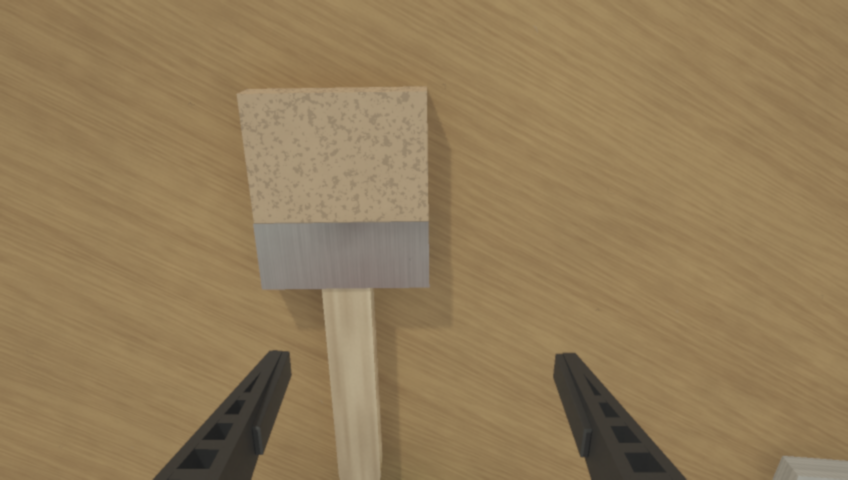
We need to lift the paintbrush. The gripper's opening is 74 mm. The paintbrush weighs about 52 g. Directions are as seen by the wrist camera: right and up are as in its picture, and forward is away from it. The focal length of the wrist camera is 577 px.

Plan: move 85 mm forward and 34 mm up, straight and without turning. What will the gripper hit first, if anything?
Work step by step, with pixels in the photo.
Path of the gripper's tip: (422, 363) to (423, 240)
Height above the table: 67 mm to -24 mm
After 55 mm, a finger hits the paintbrush at (321, 268).
Answer: The paintbrush

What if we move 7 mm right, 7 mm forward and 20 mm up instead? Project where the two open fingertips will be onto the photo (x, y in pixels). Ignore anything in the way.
(321, 290) and (572, 292)

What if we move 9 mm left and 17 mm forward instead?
(273, 351) and (511, 353)

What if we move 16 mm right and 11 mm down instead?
(348, 403) and (610, 405)

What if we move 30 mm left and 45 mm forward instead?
(237, 336) and (443, 337)

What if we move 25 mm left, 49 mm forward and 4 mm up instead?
(252, 324) and (454, 326)

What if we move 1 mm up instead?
(291, 358) and (553, 360)

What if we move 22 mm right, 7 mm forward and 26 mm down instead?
(373, 446) and (625, 448)
